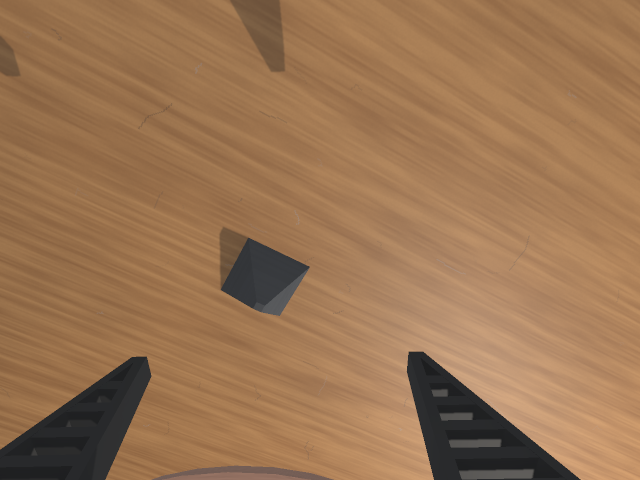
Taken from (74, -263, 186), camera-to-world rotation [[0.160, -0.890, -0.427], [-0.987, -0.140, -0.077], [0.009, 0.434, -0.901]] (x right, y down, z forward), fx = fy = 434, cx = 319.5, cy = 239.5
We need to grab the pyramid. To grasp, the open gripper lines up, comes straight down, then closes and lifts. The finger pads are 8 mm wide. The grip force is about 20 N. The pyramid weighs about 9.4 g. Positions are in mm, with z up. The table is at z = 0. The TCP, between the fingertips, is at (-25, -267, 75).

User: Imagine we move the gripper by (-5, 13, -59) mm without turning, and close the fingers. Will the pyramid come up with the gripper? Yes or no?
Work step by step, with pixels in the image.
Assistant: Open fingertips: (166, 280) and (353, 277)
Their height above the table: 16 mm
Way in: clear.
The fingers overlap it by 5 mm from their tips.
They meet a corner or a slope.
That's too steep for friction to hold.
Answer: No

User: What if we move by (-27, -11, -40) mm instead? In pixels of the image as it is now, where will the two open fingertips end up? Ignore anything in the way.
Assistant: (205, 353) and (398, 349)

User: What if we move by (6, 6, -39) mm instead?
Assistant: (167, 286) and (377, 282)

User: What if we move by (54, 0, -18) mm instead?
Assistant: (167, 193) and (439, 188)

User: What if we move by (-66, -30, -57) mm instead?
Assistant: (247, 394) and (411, 391)
